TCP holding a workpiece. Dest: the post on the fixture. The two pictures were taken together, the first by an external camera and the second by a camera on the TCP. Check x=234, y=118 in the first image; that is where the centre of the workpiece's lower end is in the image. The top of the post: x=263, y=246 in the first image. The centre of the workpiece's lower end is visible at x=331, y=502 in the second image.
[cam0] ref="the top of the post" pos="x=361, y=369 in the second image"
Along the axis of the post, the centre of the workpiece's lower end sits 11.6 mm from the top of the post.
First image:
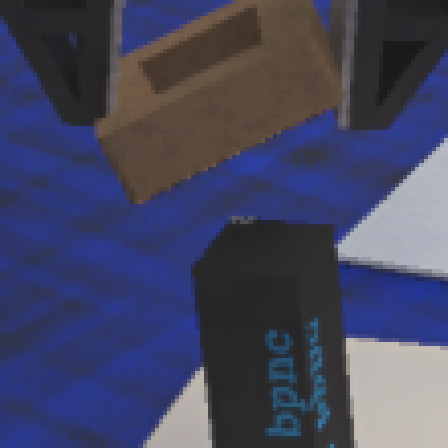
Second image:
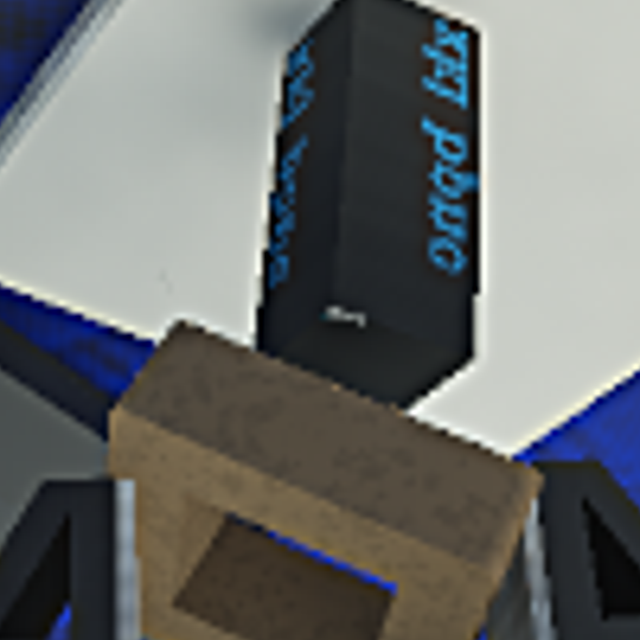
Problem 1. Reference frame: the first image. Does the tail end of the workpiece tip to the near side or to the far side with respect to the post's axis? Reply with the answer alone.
far side
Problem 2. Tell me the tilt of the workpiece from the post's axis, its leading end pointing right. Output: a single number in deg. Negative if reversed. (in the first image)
21
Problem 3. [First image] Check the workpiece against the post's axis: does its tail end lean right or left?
left
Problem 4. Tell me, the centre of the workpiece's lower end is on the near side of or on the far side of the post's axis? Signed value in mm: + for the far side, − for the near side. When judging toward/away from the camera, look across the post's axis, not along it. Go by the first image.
4
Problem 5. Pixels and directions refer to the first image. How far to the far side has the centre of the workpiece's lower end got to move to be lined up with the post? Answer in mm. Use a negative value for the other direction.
-4
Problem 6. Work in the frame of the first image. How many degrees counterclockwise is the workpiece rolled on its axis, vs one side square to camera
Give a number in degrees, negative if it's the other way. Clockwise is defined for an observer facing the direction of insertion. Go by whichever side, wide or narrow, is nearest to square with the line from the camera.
-6
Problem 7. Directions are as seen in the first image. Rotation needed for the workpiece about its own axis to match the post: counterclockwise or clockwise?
clockwise
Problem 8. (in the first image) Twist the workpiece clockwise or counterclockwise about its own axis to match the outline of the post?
clockwise
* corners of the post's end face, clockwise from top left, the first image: x=231, y=216, x=334, y=225, x=297, y=277, x=191, y=268
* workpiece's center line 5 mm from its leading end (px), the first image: x=210, y=73
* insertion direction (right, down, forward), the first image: [0.08, 0.93, 0.35]
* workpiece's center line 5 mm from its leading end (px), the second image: x=294, y=567
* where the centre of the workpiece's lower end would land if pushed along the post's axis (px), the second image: x=345, y=334
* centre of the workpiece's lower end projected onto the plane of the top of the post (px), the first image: x=245, y=229
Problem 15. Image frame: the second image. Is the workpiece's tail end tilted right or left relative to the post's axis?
left
